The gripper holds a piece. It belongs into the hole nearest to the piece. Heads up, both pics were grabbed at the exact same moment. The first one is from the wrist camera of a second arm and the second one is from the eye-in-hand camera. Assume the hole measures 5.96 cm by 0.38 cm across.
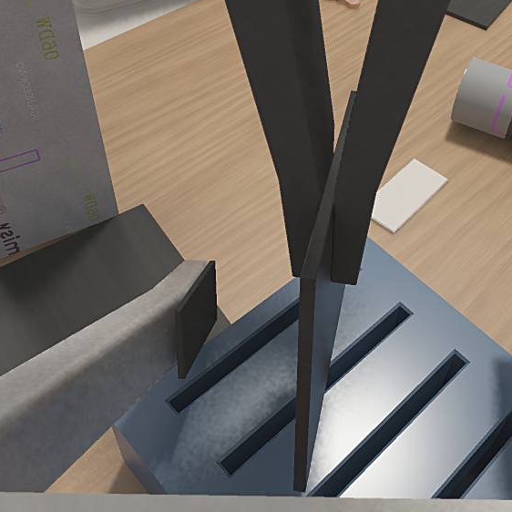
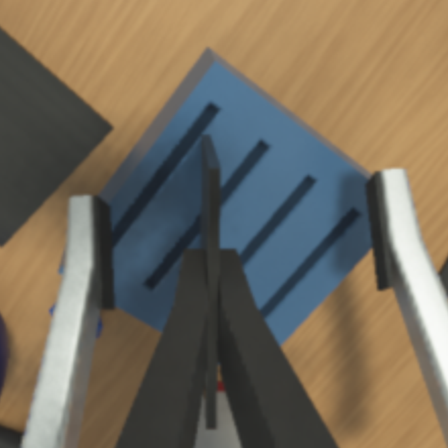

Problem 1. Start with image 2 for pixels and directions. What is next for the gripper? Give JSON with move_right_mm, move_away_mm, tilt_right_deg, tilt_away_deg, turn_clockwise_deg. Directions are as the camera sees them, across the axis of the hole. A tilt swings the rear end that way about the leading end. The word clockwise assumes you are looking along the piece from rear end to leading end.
{"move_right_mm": 0.7, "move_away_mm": -1.1, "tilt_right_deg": 1, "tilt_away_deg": 10, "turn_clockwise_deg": 36}
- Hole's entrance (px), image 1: (324, 380)
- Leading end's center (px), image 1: (323, 372)
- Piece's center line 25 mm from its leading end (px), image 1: (328, 296)
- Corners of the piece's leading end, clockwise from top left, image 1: (336, 283), (345, 284), (305, 492), (293, 490)
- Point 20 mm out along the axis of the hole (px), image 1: (330, 337)
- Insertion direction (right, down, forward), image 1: [-0.10, 0.70, 0.71]
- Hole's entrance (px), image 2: (204, 219)
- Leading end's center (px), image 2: (204, 231)
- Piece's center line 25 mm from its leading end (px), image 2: (207, 256)
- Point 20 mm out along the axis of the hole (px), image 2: (210, 248)
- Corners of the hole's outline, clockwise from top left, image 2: (260, 140), (270, 147), (153, 290), (144, 284)
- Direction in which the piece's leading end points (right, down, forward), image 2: [-0.03, -0.26, 0.97]
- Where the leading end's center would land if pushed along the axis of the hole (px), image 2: (203, 222)
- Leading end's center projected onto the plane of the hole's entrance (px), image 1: (321, 384)
